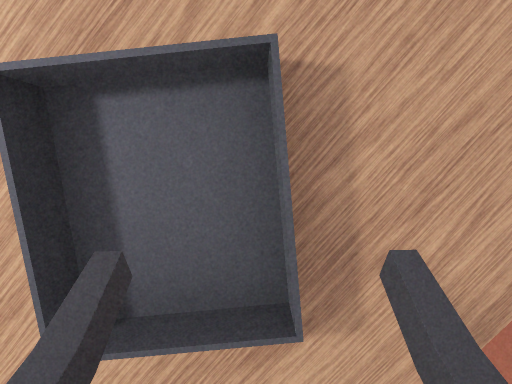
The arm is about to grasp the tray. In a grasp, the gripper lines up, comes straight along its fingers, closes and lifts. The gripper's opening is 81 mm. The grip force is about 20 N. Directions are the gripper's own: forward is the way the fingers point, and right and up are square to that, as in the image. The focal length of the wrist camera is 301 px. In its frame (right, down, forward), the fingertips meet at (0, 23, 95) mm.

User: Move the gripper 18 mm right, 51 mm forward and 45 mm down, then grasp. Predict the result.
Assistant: The fingers miss it, and close on air.
